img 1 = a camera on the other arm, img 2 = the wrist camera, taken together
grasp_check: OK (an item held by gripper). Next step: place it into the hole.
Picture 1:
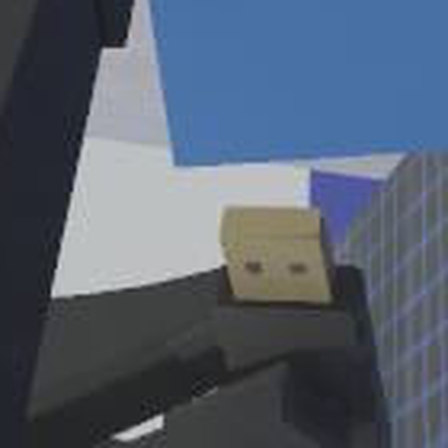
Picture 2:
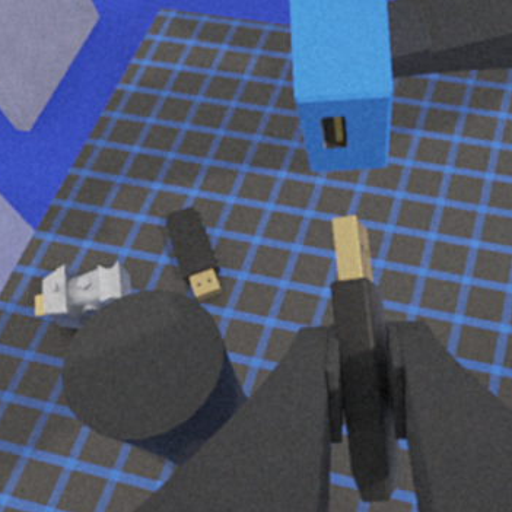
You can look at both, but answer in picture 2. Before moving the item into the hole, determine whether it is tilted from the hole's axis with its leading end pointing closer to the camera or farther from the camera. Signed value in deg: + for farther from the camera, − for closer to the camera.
-5
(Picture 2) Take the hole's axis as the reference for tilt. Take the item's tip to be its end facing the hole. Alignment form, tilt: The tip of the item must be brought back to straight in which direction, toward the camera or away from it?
The tip must be brought back 5° away from the camera.
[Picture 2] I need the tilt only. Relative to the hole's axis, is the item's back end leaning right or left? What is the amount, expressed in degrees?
right, 3°
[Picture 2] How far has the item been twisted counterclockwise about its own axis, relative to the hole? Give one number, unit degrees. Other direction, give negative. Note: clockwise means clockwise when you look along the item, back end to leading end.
11
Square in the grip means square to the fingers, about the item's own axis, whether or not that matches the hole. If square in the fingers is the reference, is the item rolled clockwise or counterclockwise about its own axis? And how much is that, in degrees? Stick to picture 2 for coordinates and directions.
counterclockwise, 10°
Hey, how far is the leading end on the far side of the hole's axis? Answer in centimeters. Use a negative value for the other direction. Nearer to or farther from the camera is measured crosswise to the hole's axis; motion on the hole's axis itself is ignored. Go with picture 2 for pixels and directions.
-0.37
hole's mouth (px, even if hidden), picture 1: (293, 81)
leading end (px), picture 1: (271, 220)
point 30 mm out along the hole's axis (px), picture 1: (305, 252)
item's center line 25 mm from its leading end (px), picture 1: (301, 351)
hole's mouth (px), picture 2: (334, 133)
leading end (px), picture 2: (350, 223)
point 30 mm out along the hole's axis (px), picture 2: (342, 276)
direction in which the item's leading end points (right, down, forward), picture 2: [-0.11, -0.99, 0.02]
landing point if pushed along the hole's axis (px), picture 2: (344, 123)
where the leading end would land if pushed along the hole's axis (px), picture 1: (260, 98)
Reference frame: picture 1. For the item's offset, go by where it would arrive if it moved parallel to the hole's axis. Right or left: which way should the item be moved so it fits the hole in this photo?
right
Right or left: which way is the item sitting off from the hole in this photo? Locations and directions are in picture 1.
left
